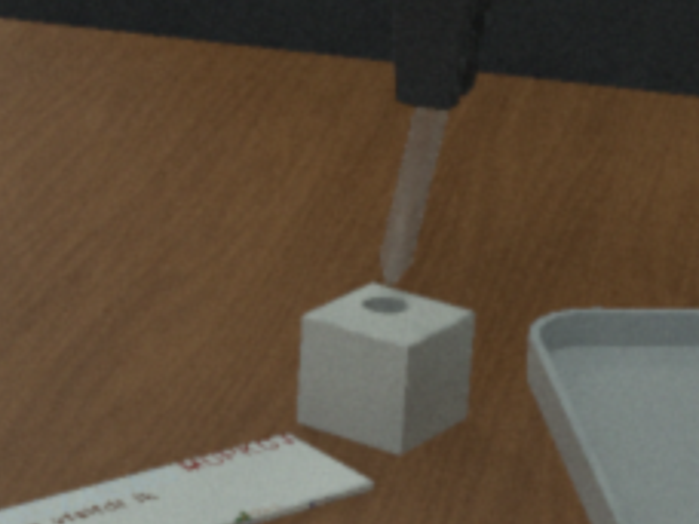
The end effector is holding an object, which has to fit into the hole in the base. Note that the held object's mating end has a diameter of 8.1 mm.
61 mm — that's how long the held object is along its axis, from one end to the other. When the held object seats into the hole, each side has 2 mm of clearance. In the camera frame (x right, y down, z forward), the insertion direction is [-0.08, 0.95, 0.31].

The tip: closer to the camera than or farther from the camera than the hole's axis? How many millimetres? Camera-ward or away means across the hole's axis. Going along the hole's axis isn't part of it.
0 mm

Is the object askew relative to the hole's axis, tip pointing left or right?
Left

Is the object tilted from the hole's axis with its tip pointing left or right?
Left

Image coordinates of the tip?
(389, 284)

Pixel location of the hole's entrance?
(385, 305)

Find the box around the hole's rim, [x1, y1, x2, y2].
[362, 296, 409, 313]

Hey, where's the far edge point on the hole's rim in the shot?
(386, 297)

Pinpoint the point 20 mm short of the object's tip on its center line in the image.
(407, 212)

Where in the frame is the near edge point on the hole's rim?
(385, 313)

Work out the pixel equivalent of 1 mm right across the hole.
3.9

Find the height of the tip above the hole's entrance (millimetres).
6

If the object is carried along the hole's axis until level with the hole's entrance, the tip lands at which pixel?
(387, 306)

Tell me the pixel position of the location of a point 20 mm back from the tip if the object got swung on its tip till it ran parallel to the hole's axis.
(394, 209)
